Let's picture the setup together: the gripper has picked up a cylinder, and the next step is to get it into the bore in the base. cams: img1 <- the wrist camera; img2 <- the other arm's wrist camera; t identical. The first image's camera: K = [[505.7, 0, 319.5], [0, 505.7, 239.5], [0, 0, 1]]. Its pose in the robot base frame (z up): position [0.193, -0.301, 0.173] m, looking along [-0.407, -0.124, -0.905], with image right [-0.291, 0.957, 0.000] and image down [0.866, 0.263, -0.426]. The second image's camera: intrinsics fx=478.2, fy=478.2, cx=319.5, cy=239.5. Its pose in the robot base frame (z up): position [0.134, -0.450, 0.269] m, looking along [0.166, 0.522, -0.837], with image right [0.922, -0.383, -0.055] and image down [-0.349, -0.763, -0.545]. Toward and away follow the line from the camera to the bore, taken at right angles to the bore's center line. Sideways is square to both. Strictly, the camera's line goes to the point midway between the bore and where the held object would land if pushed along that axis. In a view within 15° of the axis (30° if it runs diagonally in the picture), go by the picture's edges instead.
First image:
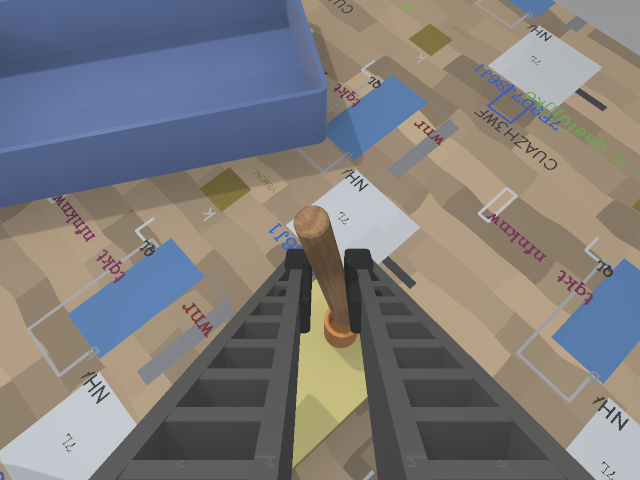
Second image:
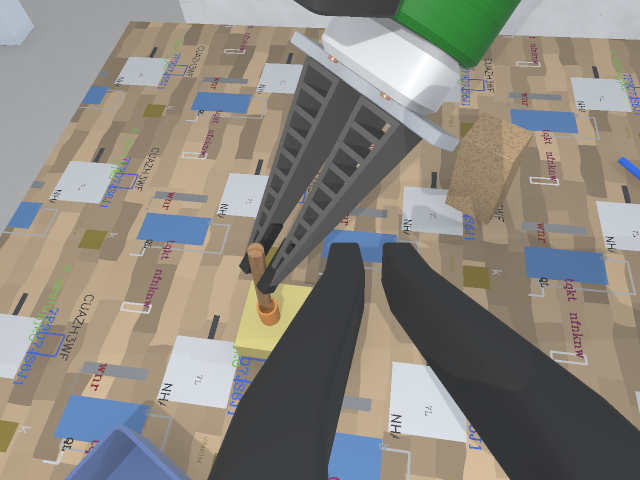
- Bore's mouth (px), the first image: [342, 319]
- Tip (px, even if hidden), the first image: [344, 314]
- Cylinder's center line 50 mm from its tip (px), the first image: [326, 262]
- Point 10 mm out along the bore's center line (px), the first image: [343, 311]
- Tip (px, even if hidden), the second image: [264, 300]
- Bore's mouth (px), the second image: [266, 305]
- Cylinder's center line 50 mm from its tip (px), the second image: [259, 269]
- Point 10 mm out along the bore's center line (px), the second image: [264, 298]
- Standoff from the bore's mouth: 6.3 mm
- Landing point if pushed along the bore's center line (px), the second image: [266, 305]
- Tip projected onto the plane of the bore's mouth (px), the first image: [344, 319]
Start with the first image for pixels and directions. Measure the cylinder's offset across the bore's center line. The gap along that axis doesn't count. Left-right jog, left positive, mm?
0.7 mm
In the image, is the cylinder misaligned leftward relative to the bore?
No
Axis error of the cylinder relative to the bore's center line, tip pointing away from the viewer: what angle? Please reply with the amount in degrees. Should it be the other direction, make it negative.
2
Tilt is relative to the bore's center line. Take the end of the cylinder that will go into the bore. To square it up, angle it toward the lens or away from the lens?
Toward the lens
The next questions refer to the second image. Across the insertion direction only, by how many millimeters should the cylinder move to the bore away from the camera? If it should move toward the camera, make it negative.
-0.6 mm
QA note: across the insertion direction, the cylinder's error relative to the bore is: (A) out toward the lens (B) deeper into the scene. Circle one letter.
B
